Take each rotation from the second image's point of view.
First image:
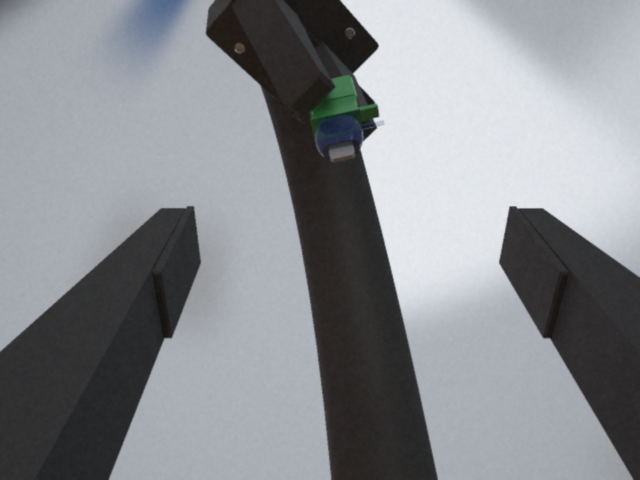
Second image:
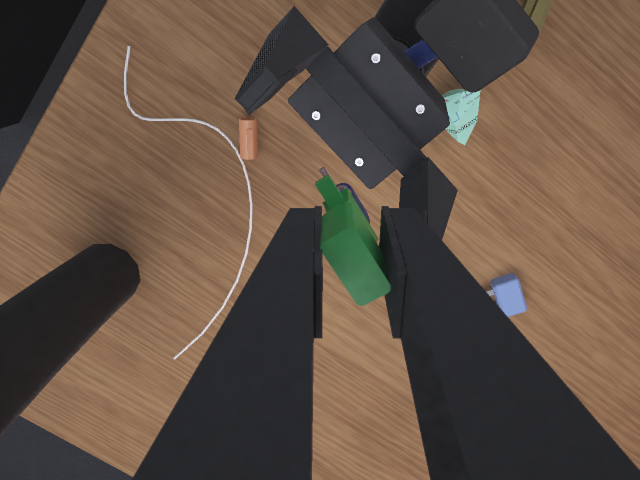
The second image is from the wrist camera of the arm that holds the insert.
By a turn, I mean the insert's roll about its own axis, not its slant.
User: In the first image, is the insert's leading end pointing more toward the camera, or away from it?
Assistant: toward
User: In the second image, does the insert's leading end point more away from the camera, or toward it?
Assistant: away
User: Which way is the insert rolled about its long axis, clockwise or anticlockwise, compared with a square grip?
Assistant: anticlockwise
